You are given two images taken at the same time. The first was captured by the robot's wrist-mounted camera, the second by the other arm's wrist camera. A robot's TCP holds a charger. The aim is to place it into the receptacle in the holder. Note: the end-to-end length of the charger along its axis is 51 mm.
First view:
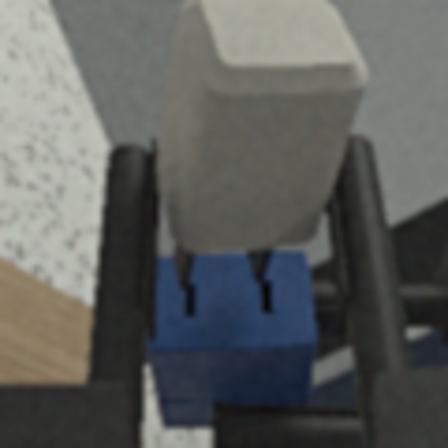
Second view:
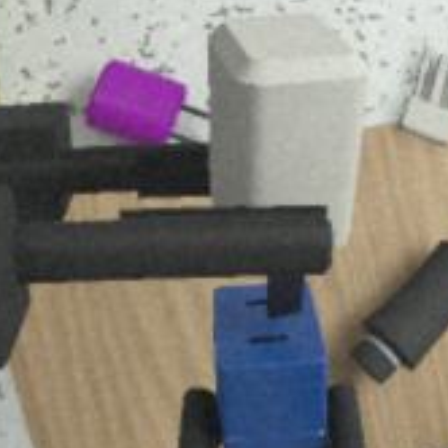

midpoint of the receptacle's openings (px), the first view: (228, 298)
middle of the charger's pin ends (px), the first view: (217, 273)
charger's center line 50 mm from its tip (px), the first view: (275, 30)
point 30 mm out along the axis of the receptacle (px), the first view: (220, 180)
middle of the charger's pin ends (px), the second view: (273, 292)
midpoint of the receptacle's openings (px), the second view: (265, 320)
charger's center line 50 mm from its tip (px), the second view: (286, 38)
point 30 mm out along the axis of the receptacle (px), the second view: (260, 171)
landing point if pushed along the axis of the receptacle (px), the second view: (274, 315)
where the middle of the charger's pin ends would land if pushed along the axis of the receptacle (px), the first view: (219, 290)

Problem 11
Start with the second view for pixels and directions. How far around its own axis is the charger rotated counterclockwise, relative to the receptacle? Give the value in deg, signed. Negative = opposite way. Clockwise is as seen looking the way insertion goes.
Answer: 11.9

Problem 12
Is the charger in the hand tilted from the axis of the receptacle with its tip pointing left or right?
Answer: left

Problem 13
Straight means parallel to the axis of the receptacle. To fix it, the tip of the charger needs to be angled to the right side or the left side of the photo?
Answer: It needs to be angled to the right side.

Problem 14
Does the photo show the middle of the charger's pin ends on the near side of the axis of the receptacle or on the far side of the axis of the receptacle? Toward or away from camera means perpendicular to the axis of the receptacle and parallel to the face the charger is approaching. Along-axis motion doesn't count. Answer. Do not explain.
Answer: far side

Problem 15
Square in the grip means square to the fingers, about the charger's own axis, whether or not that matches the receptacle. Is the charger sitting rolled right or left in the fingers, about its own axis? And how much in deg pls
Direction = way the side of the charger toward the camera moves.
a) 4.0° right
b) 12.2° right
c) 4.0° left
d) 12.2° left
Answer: b

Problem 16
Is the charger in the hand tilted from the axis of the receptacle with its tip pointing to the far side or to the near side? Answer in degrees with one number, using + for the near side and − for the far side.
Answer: -11.1

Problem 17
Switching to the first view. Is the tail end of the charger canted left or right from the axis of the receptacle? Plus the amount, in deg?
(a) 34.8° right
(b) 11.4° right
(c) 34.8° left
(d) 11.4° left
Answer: b
